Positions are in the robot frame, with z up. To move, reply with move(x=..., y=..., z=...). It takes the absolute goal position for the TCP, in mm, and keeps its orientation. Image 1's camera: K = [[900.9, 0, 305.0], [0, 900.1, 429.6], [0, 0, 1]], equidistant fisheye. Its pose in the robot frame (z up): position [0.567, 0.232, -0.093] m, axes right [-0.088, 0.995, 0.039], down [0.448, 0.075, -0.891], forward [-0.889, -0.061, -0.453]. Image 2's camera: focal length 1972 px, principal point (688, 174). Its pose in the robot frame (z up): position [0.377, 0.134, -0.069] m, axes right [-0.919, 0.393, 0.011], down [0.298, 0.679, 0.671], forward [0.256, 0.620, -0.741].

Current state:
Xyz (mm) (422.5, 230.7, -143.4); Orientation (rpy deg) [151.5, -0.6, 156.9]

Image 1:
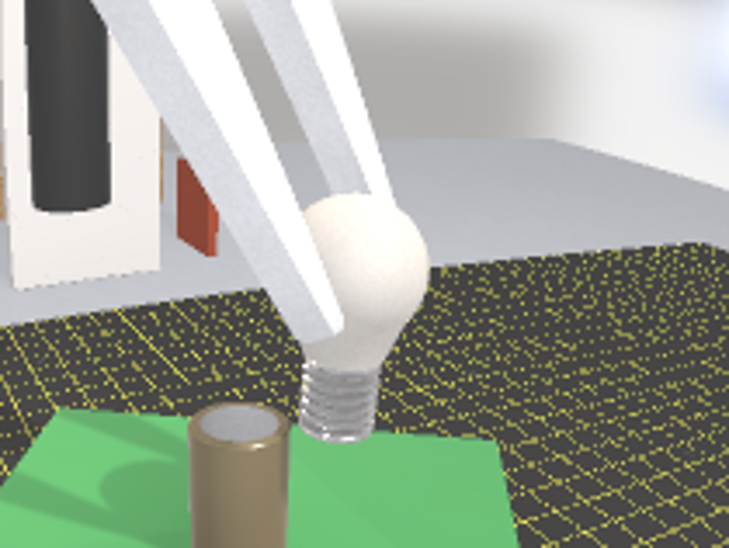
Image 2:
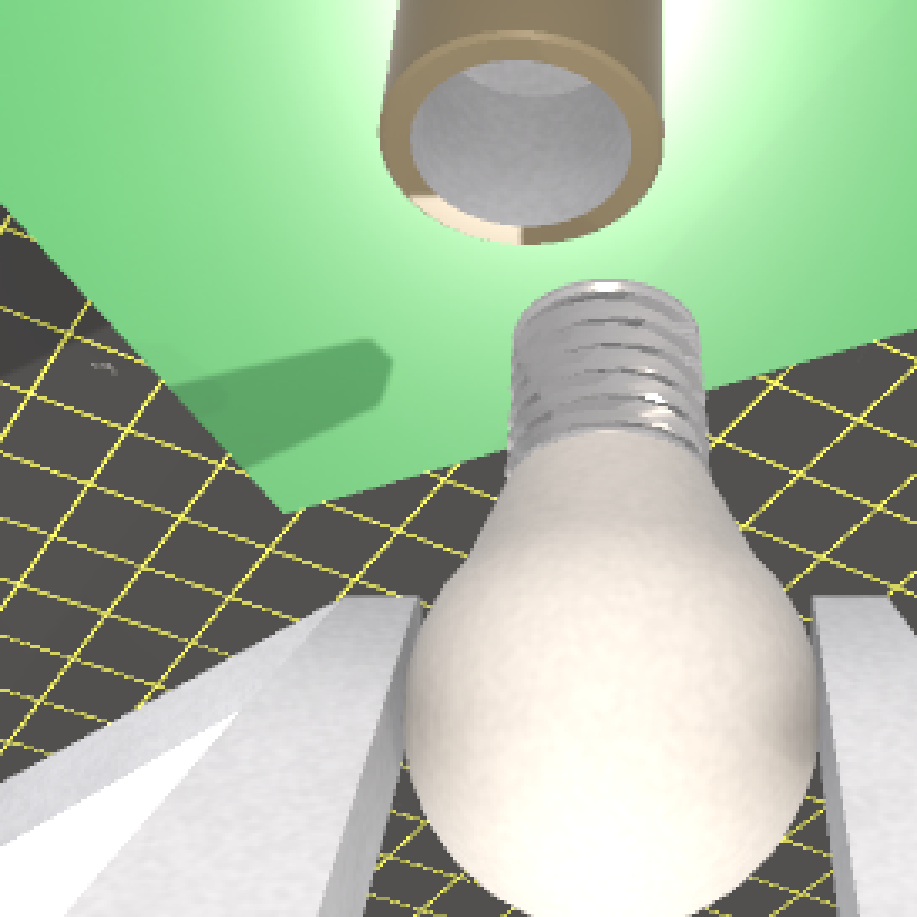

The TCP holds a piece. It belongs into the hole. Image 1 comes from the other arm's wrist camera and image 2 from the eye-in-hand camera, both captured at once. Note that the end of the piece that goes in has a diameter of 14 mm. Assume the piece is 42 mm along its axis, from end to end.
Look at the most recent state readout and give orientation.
[151.5, -0.6, 156.9]
